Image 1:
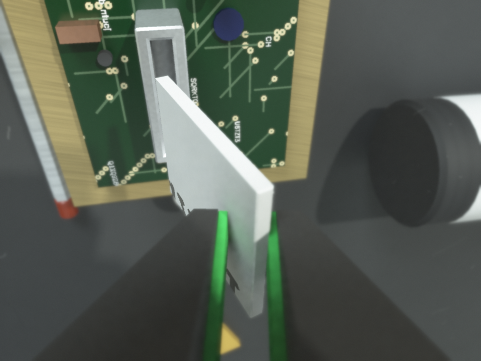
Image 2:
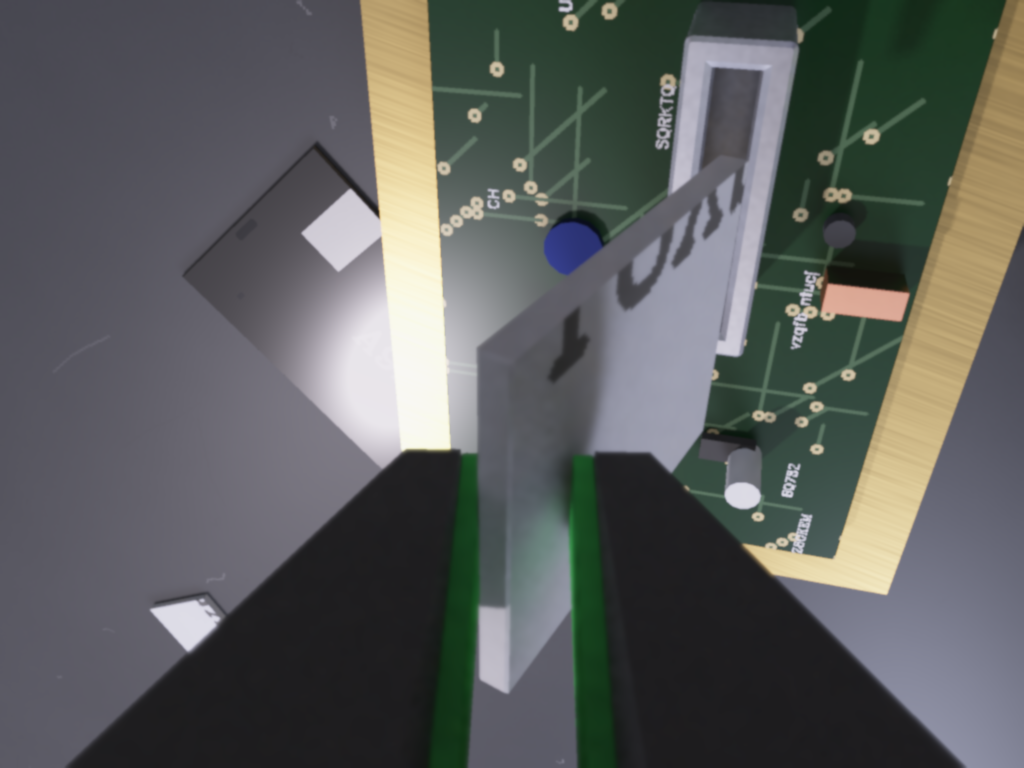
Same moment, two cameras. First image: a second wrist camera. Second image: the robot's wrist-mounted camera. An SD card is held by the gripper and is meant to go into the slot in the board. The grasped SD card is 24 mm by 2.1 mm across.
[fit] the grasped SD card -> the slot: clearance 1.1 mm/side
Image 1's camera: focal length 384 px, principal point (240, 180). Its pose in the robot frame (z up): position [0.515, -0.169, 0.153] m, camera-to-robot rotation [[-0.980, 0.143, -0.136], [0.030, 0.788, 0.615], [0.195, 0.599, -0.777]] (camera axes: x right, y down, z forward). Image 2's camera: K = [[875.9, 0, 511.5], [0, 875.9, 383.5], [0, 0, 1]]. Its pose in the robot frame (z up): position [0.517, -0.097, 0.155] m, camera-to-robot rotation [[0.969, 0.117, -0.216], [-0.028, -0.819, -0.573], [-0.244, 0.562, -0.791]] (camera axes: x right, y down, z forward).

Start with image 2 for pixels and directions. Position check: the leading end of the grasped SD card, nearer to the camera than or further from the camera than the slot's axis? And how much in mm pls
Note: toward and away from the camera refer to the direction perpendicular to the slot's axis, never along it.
1 mm further

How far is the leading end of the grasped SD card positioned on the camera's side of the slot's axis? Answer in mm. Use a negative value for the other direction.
-1

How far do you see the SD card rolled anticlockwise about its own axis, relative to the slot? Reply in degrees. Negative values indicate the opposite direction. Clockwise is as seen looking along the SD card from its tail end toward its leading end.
0

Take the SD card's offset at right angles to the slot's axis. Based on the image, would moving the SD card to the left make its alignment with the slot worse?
No

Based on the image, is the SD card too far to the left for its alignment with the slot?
No

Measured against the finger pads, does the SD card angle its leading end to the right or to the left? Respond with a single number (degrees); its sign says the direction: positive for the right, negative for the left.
30

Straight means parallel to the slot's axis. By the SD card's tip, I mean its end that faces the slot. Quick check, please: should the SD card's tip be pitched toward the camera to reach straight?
Yes

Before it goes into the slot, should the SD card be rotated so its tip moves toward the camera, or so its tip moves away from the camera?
It should be rotated so its tip moves toward the camera.

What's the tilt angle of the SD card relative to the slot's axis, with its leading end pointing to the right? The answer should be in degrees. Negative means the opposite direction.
18

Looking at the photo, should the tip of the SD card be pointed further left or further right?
It should be pointed further left.
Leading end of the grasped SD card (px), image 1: (168, 139)
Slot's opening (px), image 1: (168, 102)
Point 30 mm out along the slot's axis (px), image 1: (178, 188)
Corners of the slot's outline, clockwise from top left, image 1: (149, 41), (172, 40), (184, 152), (165, 154)
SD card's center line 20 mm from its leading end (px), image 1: (218, 205)
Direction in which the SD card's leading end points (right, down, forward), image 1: [-0.49, -0.56, 0.68]
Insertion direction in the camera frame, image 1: [-0.20, -0.60, 0.78]
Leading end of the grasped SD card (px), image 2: (711, 304)
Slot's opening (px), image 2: (716, 213)
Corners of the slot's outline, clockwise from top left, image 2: (711, 68), (763, 72), (720, 335), (677, 330)
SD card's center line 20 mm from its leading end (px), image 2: (595, 431)
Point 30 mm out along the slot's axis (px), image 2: (689, 397)
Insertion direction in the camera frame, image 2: [0.24, -0.56, 0.79]
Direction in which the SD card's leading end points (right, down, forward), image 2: [0.53, -0.47, 0.71]
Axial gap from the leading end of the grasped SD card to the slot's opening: 16 mm
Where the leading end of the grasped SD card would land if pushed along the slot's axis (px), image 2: (722, 220)
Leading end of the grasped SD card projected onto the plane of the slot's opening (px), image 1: (165, 100)

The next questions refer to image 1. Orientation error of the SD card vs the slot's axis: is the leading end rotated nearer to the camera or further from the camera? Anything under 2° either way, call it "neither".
neither

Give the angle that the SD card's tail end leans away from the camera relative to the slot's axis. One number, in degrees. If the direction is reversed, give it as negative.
1
